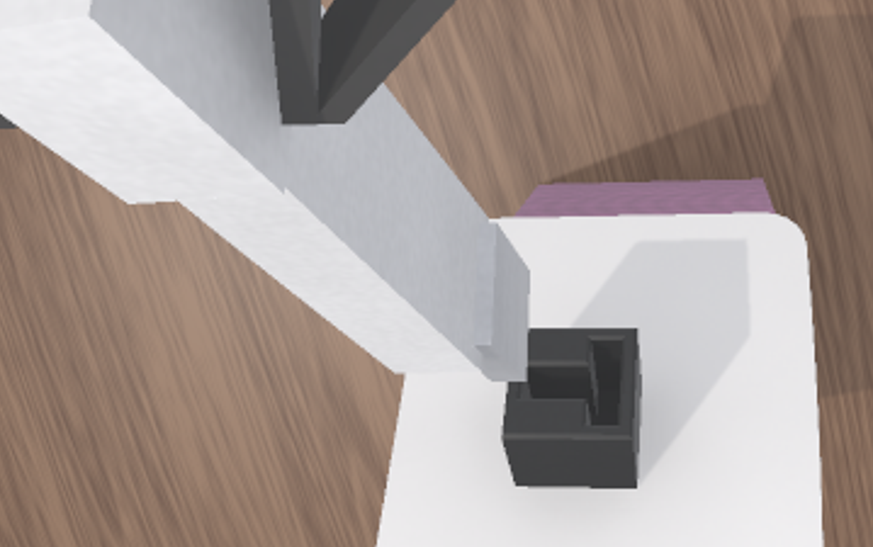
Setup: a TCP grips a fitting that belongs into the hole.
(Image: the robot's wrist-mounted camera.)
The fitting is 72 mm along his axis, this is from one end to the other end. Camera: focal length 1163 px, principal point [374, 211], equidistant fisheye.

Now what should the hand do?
Tilt the fitting's back end 9 degrees right and 17 degrees away from the camera, pivoting on its tip. Move the fitting 0.0083 m right and 0.0030 m away from the camera. Then push it straight in.
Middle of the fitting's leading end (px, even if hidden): [474, 328]
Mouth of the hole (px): [570, 380]
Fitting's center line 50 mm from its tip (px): [252, 101]
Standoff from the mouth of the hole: 0.0182 m
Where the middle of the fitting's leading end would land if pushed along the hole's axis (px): [501, 421]
